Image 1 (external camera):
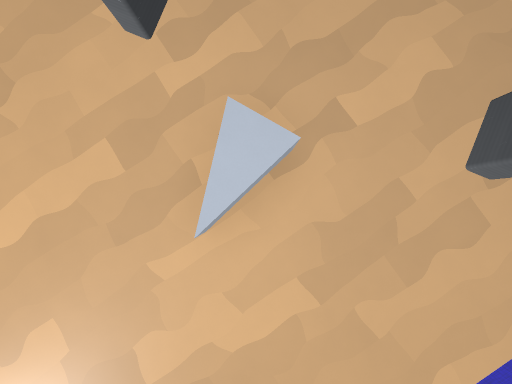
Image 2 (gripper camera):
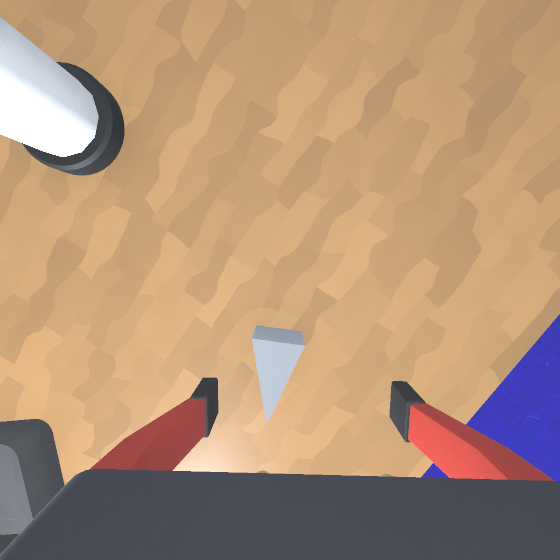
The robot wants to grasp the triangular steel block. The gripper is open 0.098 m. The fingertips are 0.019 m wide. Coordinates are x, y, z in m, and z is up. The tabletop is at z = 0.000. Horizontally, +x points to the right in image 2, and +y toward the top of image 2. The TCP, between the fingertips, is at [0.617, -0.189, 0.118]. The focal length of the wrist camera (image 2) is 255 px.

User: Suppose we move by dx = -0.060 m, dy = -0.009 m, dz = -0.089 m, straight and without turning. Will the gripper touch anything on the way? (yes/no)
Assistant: yes
